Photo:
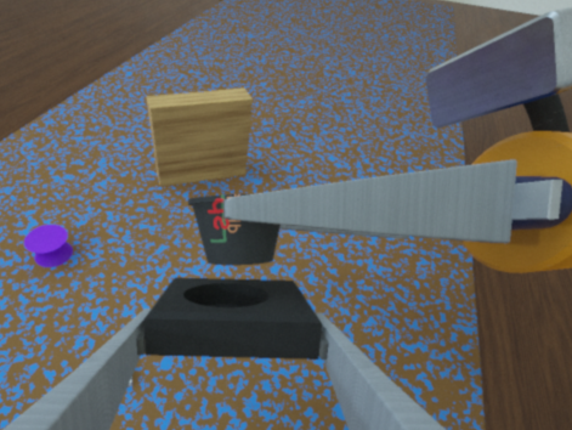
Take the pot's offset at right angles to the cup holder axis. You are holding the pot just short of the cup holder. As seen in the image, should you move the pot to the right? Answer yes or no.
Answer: No
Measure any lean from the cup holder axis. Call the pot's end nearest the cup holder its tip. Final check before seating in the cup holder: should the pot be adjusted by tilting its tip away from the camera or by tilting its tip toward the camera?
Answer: It should be adjusted by tilting its tip 5° away from the camera.
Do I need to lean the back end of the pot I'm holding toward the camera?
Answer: Yes.
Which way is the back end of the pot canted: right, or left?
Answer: It's canted left.
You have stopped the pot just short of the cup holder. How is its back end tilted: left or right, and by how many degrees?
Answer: Left, 3°
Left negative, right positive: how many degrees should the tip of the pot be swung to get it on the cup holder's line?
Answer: -3°
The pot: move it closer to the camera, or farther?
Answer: Closer
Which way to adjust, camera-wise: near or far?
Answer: Near.
